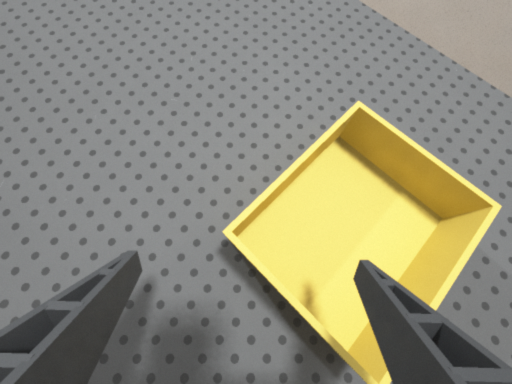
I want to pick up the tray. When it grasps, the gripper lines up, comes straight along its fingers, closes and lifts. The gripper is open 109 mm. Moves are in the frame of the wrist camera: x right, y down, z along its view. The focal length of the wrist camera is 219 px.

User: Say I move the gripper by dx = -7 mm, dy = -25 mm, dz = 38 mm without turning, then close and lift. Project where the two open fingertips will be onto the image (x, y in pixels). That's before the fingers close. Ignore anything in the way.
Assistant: [159, 206] and [320, 213]

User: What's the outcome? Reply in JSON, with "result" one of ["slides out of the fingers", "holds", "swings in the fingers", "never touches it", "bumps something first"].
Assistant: {"result": "swings in the fingers"}

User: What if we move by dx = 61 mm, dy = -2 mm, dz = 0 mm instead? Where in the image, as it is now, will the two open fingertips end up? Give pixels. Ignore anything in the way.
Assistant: [262, 256] and [477, 264]

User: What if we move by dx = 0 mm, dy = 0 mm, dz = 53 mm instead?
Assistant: [178, 238] and [323, 244]

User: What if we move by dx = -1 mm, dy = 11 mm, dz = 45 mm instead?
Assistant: [172, 256] and [326, 262]

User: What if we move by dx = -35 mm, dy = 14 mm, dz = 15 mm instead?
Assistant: [91, 278] and [283, 285]

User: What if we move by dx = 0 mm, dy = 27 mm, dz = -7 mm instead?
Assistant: [132, 323] and [362, 331]

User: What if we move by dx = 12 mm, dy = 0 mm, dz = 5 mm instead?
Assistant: [167, 257] and [373, 265]

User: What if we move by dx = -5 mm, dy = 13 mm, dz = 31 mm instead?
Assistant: [157, 265] and [325, 272]
